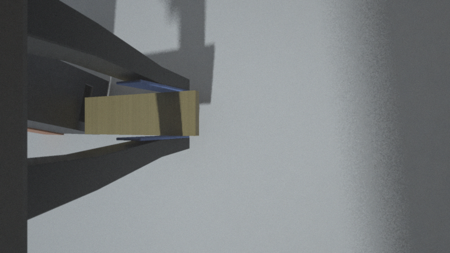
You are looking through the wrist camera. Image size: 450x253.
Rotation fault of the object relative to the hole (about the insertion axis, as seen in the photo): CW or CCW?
CCW
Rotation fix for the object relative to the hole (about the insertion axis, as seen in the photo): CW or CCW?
CW
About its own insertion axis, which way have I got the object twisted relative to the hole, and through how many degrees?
Counterclockwise, through 11 degrees.
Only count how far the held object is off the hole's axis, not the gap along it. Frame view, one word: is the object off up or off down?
down
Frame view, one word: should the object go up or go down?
up
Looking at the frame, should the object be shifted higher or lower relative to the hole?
Higher
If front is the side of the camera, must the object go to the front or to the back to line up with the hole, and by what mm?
To the back, 2.6 mm.
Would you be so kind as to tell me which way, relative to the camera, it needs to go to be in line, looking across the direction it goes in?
Away from the camera
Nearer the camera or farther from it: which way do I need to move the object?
Farther from it.
